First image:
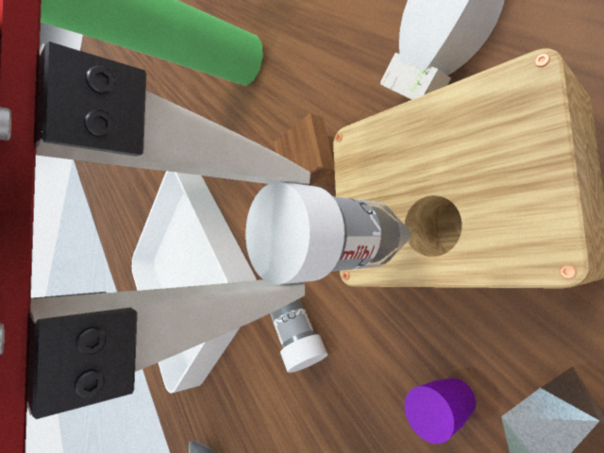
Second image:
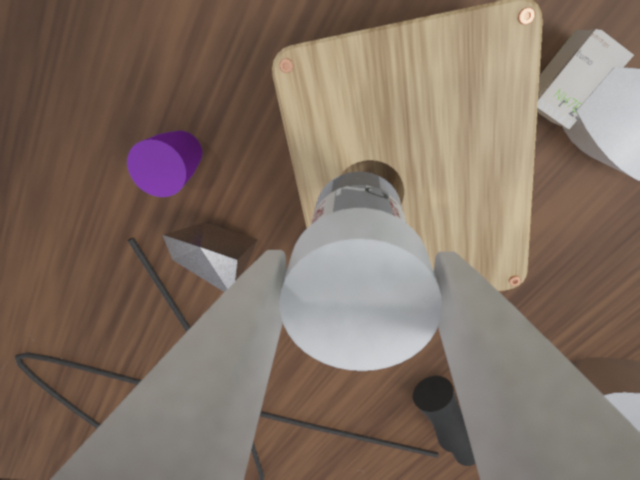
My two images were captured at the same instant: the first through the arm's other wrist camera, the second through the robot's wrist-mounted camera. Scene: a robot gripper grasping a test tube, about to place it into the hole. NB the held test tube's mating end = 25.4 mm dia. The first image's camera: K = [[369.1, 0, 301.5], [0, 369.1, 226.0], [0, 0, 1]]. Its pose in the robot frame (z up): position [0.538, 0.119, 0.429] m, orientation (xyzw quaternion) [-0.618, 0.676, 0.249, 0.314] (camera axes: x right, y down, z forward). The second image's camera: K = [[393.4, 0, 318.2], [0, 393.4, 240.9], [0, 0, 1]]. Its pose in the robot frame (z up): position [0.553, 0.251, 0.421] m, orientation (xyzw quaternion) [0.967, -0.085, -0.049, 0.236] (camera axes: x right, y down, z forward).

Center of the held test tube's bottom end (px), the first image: (404, 234)
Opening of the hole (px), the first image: (431, 226)
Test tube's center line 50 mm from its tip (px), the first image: (321, 233)
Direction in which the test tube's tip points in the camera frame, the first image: [0.74, 0.02, 0.67]
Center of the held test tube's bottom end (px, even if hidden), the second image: (357, 187)
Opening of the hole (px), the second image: (368, 194)
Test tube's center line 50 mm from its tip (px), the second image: (358, 258)
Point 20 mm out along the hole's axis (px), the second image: (372, 216)
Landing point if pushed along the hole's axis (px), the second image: (356, 177)
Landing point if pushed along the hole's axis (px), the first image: (416, 235)
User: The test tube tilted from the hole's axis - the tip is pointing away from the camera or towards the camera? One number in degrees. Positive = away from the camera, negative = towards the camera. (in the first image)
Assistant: 0
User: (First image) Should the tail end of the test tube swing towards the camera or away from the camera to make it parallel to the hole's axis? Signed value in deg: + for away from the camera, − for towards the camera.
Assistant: 0
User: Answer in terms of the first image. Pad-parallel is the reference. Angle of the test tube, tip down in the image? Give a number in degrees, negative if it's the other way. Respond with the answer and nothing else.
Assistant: 0
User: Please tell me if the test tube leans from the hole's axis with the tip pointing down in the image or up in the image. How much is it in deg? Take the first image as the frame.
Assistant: Up, 2°
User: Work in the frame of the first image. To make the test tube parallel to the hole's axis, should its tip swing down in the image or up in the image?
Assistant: Down
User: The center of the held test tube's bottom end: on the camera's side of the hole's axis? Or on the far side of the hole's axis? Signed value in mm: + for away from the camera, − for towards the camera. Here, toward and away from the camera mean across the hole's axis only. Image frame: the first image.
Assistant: 6.5
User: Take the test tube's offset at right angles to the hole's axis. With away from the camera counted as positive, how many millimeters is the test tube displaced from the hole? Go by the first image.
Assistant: 6.5 mm
